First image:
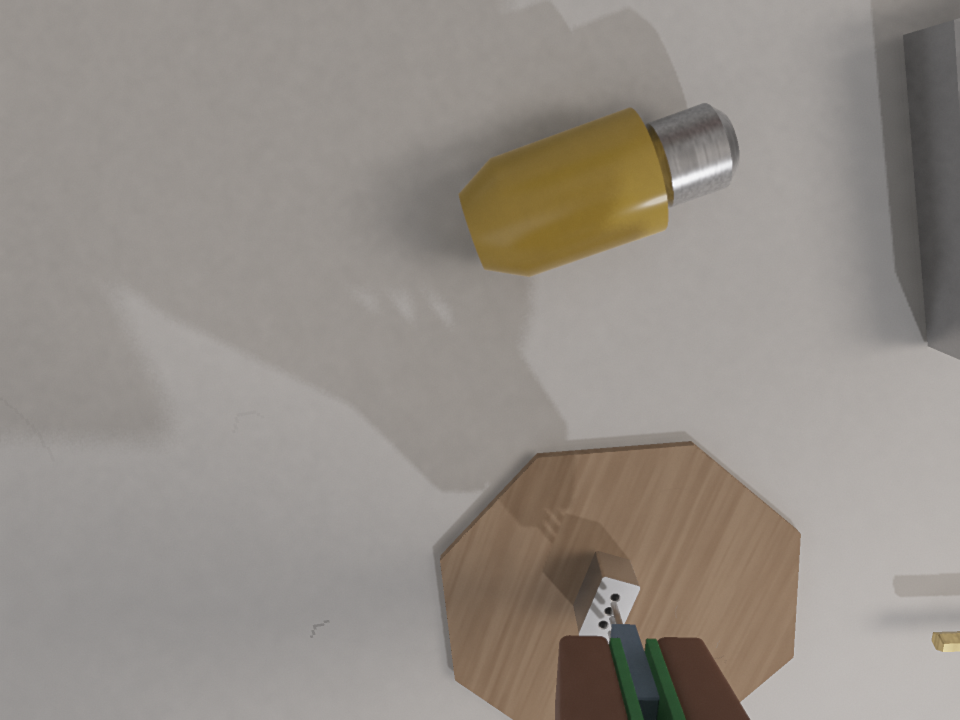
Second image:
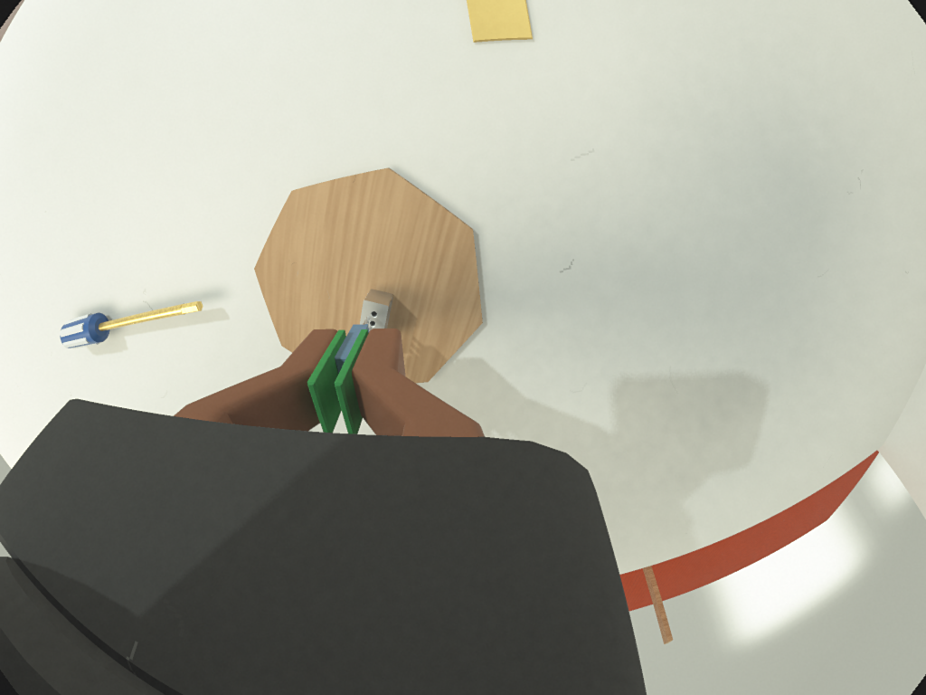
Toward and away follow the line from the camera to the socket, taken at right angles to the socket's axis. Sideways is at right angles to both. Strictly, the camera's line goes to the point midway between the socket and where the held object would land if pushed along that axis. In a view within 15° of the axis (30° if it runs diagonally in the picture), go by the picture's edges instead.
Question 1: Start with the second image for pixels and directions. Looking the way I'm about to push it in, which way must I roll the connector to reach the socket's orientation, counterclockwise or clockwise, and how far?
Clockwise, 16.1°.
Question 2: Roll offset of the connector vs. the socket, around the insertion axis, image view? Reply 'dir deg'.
ccw 16.1
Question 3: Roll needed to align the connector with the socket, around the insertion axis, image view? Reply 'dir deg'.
cw 16.1
